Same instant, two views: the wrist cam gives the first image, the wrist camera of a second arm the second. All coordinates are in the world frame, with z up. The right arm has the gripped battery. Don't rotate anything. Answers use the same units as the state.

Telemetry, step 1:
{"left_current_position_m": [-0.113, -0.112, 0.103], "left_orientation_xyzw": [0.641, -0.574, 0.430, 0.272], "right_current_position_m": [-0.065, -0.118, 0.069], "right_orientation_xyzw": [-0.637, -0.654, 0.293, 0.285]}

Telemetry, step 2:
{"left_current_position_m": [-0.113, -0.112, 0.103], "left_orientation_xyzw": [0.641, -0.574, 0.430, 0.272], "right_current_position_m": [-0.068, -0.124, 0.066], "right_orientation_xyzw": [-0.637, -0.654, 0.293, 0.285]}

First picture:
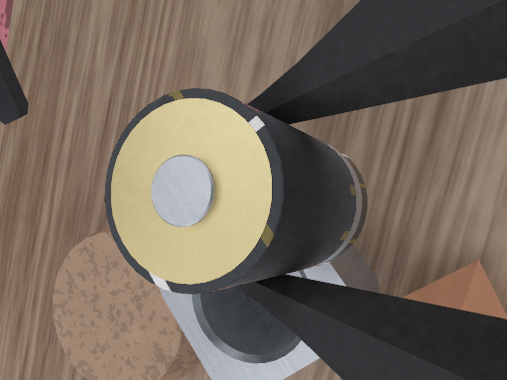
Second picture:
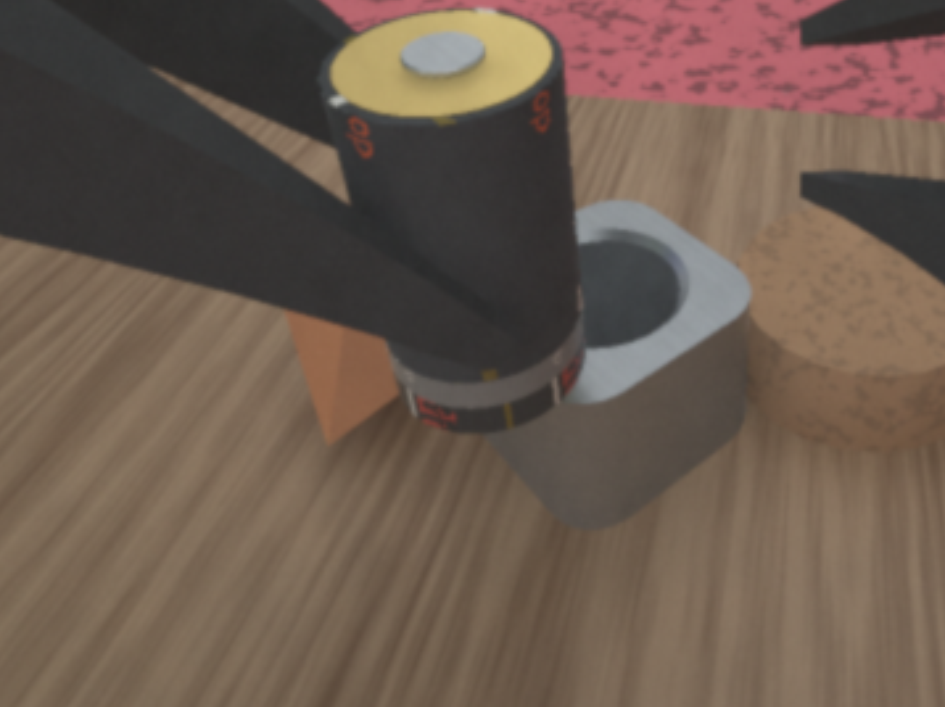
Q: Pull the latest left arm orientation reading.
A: [0.641, -0.574, 0.430, 0.272]

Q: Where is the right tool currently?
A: [-0.068, -0.124, 0.066]
